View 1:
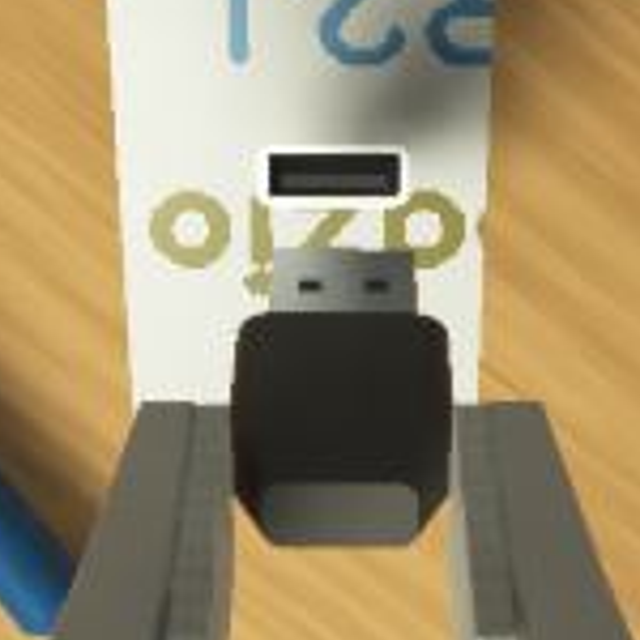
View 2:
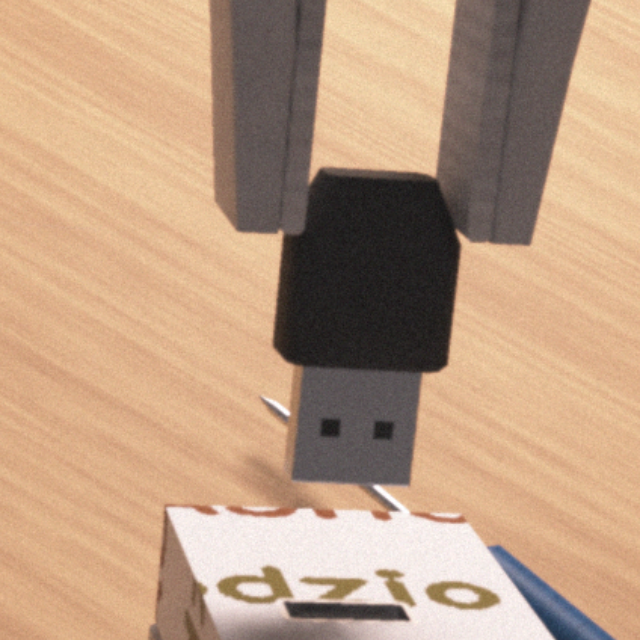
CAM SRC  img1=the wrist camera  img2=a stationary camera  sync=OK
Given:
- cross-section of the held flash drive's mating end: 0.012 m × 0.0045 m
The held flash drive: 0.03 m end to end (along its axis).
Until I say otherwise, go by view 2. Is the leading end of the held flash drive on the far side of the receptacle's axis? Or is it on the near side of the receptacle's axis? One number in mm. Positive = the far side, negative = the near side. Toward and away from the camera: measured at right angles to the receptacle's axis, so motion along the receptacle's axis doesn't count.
1.7
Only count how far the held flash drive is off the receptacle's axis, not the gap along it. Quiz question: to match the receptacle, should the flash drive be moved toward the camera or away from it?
Toward it
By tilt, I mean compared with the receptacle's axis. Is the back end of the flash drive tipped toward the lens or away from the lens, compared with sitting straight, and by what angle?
Away from the lens, 3°
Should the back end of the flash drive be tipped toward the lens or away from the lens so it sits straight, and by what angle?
Toward the lens, 3°
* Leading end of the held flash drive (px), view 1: (344, 269)
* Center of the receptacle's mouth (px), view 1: (333, 175)
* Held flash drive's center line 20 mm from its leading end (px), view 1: (341, 420)
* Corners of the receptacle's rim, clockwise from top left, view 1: (265, 152), (400, 152), (399, 198), (266, 198)
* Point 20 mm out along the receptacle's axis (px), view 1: (332, 291)
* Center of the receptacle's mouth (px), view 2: (346, 611)
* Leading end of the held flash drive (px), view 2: (346, 479)
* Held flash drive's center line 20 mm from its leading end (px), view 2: (367, 280)
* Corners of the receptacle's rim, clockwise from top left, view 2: (281, 601), (401, 604), (412, 622), (290, 618)
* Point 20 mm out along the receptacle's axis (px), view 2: (367, 420)
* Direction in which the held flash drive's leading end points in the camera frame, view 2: [-0.07, 0.96, 0.25]
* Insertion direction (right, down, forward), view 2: [-0.07, 0.95, 0.31]
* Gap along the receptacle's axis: 13.2 mm
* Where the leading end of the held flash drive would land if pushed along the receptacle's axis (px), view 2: (332, 604)
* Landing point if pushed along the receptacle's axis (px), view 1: (344, 195)
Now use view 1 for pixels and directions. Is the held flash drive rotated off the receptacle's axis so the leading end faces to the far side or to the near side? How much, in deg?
Near side, 3°
